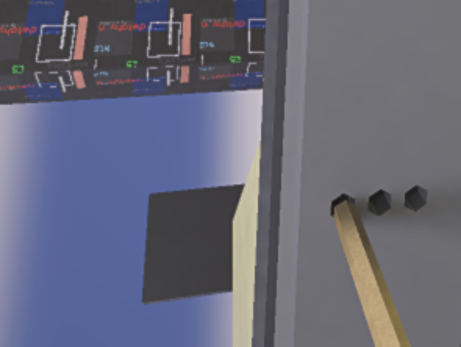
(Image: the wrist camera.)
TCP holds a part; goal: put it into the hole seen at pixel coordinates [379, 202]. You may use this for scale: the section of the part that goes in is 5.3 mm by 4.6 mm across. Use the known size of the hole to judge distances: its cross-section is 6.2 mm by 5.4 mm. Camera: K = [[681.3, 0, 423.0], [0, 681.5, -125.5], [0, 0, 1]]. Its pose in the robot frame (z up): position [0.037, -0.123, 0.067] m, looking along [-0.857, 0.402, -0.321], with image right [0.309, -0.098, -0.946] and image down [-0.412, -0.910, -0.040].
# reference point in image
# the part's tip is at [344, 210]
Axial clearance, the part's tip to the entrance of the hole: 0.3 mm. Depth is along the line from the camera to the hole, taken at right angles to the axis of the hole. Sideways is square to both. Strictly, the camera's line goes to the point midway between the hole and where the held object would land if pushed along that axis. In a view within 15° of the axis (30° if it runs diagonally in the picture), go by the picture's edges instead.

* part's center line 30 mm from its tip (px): [378, 306]
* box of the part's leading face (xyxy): [333, 199, 355, 221]
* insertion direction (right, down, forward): [-0.32, -0.02, 0.95]
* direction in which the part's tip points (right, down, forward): [-0.31, -0.10, 0.94]
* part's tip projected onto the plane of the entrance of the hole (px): [344, 210]
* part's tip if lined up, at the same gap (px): [380, 203]
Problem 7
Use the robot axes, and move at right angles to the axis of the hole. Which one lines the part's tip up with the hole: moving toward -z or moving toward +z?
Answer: -z
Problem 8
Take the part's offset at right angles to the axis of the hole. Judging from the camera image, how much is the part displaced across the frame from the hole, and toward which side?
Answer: 7.6 mm toward the left
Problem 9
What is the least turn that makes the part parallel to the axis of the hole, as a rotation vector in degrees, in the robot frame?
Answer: [0, 0, 4]
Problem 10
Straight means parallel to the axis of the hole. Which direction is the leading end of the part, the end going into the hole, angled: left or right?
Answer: right
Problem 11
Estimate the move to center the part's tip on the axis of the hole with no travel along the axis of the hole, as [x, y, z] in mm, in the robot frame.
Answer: [0.3, 0.6, -8.1]
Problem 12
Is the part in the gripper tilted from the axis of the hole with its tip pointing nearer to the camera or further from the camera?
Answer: nearer
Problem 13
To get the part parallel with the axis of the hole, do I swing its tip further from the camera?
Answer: yes
